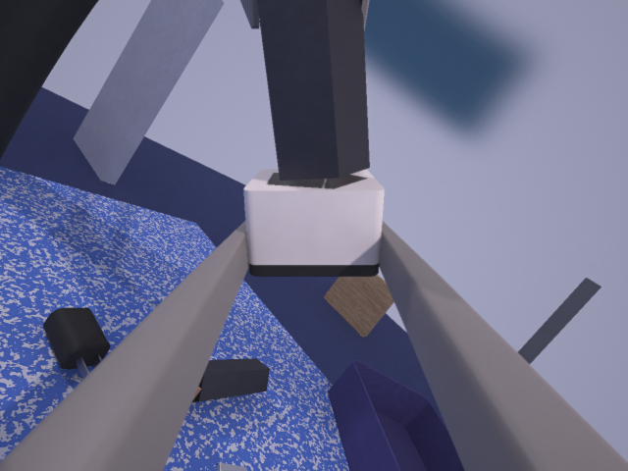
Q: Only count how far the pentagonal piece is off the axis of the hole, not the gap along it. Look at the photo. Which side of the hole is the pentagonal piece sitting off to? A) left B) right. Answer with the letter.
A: B

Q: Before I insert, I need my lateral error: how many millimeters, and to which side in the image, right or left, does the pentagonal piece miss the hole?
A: 2.8 mm, right

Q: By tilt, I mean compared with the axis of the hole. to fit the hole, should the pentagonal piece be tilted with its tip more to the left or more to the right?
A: left

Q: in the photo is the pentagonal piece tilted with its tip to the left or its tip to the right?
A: right

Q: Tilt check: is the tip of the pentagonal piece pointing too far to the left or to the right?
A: right
